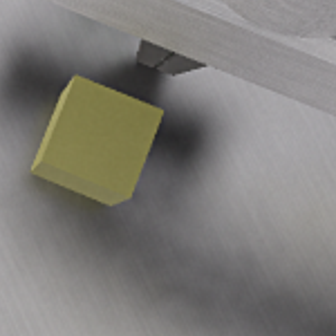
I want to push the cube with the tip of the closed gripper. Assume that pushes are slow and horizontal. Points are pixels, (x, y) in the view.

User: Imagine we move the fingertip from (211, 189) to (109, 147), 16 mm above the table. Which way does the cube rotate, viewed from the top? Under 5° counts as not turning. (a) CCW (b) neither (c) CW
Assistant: b
